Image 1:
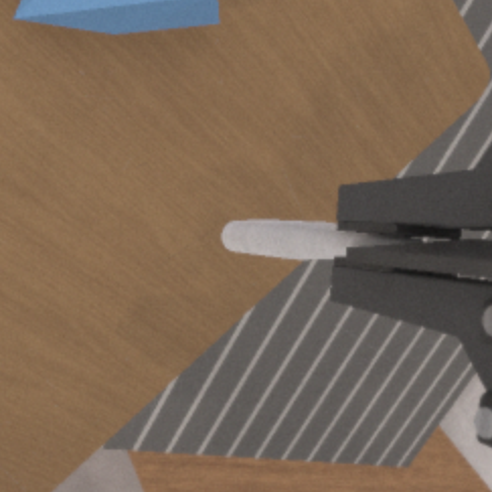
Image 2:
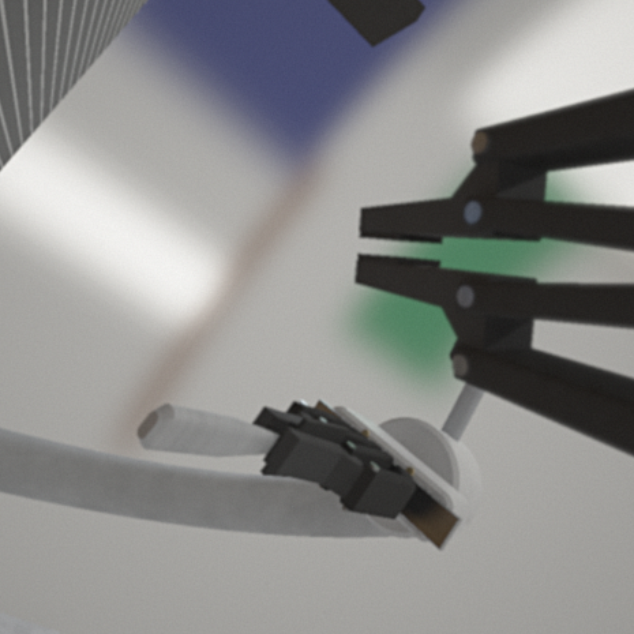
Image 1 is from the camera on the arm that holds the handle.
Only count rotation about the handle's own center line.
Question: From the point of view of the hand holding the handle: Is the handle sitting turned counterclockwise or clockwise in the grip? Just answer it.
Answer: counterclockwise

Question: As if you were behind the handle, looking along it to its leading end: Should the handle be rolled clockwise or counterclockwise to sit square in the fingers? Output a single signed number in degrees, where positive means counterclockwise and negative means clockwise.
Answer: -7

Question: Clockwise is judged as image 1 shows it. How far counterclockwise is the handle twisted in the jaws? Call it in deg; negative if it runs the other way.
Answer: 7
